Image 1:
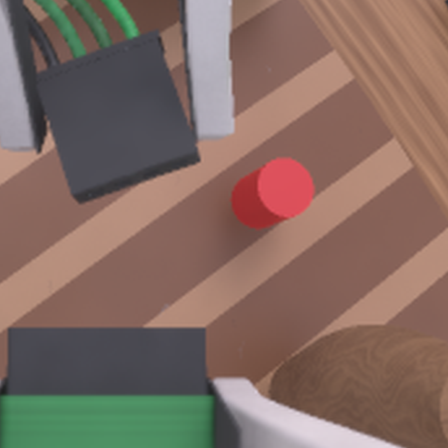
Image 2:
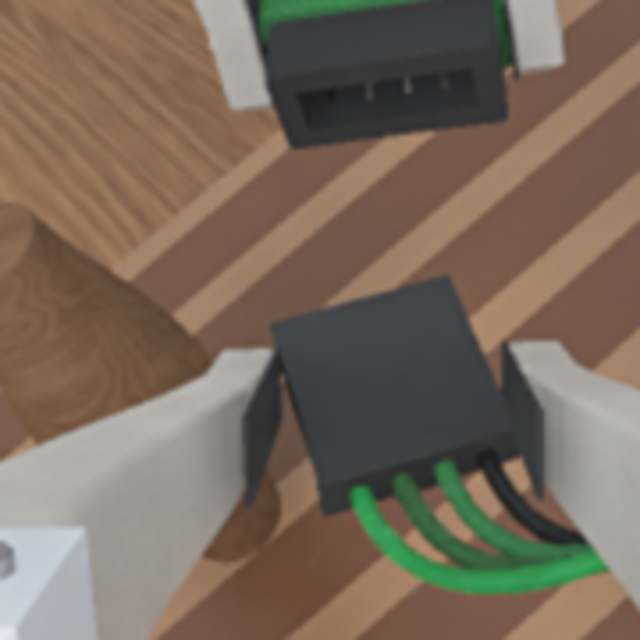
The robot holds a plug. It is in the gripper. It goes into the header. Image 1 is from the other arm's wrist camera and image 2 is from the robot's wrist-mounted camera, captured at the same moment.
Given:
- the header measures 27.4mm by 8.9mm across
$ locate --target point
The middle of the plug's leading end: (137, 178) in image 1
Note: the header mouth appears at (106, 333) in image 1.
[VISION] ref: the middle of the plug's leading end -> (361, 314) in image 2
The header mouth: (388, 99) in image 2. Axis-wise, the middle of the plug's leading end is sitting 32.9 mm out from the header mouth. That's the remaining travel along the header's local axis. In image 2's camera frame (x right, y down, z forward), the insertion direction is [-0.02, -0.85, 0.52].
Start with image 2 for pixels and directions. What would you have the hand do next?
Swing the plug's rear end 17 degrees to the left and 3 degrees further from the camera, pivoting on its leading end. Roll it 10 degrees anticlockwise, as seen from its rear end. Shift the plug 4.4 mm to the right and 10.4 mm nearer to the camera. Then push it straight in.
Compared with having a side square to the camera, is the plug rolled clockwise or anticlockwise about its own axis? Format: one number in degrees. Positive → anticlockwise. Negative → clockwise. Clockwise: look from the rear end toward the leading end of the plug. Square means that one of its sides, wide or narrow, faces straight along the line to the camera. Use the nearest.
-10
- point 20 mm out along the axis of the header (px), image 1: (106, 229)
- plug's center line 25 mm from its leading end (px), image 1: (101, 71)
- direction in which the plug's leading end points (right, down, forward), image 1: [0.30, 0.95, -0.10]
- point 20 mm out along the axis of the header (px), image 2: (390, 200)
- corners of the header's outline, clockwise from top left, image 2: (295, 93), (472, 68), (480, 107), (309, 130)
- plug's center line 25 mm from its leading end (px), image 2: (415, 455)
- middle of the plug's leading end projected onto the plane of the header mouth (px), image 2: (361, 143)
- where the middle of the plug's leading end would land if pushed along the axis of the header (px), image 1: (138, 339)
